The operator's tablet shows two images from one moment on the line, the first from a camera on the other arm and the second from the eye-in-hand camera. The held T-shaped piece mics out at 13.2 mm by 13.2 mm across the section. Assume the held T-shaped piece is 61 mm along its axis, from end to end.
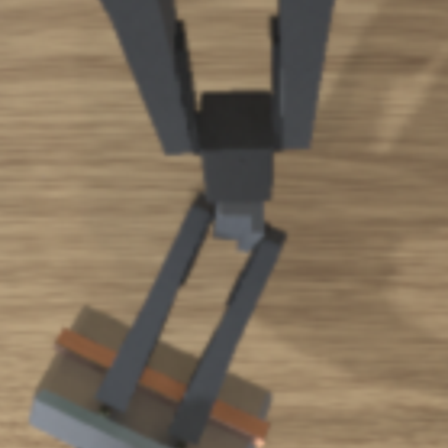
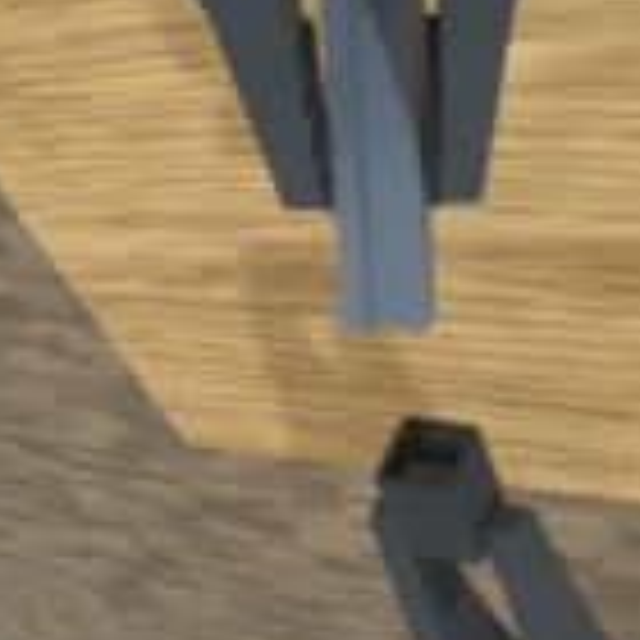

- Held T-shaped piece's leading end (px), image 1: (241, 209)
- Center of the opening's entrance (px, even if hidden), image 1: (239, 174)
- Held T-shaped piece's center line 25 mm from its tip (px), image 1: (236, 220)
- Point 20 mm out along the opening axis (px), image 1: (241, 213)
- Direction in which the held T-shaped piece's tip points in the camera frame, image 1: [0.10, -0.05, -0.99]
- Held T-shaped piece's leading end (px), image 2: (395, 323)
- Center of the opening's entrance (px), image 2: (426, 452)
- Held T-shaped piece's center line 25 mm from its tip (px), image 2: (387, 184)
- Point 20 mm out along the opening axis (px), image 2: (396, 379)
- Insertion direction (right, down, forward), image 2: [0.24, 0.65, 0.72]
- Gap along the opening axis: 28 mm
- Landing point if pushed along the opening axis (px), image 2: (436, 429)
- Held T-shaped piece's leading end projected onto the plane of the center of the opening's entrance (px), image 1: (238, 155)
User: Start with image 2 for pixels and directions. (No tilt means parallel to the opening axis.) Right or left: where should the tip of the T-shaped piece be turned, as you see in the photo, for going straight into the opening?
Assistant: right
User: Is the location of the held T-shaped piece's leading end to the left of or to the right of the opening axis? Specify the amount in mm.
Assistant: 3 mm right
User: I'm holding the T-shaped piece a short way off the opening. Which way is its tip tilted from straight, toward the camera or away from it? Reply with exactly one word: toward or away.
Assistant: toward
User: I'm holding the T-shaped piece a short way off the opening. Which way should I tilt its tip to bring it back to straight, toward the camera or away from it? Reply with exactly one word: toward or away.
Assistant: away
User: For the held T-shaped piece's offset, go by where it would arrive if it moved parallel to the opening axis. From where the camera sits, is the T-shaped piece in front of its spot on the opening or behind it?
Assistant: behind
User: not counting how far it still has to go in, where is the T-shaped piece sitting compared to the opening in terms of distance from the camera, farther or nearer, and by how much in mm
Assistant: farther, 4 mm
